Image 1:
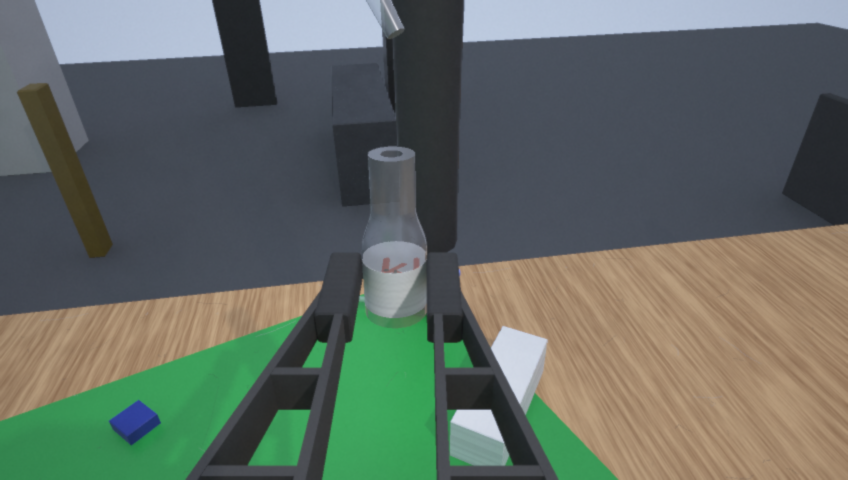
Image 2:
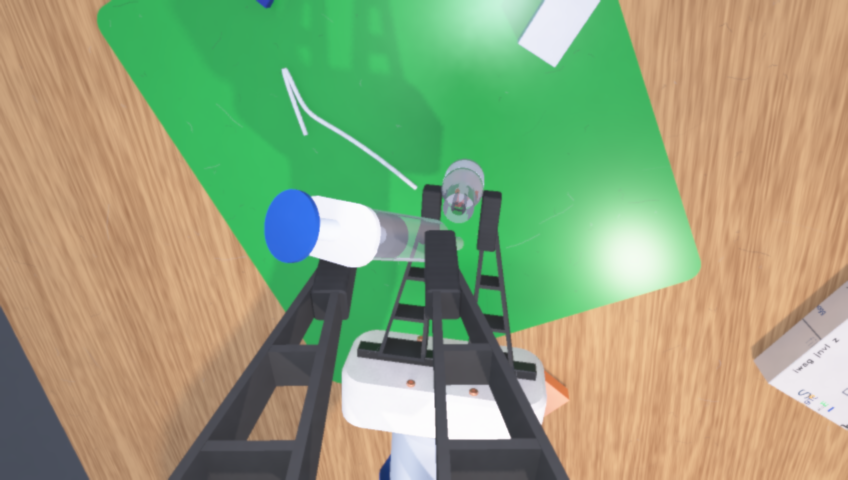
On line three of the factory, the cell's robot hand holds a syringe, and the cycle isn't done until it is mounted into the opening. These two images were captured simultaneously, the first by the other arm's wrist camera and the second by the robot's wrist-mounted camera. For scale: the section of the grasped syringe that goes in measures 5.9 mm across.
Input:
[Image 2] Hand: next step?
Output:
Swing the syringe's rear end 30° right and 19° away from the camera, pivoting on its tip. Move the syringe 2.4 mm left and 3.1 mm towards the camera. Then push it straight in.
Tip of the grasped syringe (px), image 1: (395, 33)
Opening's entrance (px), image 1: (391, 153)
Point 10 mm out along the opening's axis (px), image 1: (390, 118)
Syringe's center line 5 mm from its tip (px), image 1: (386, 15)
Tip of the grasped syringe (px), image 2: (458, 243)
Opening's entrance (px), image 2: (458, 208)
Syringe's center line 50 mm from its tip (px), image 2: (372, 234)
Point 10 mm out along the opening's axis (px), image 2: (456, 215)
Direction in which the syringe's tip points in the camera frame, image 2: [0.55, 0.06, 0.84]
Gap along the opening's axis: 31.6 mm
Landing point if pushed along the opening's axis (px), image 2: (462, 216)
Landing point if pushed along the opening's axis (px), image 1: (398, 157)
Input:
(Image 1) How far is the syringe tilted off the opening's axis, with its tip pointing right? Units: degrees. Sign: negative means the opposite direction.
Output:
27
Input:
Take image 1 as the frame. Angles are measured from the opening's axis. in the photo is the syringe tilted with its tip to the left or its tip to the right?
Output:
right
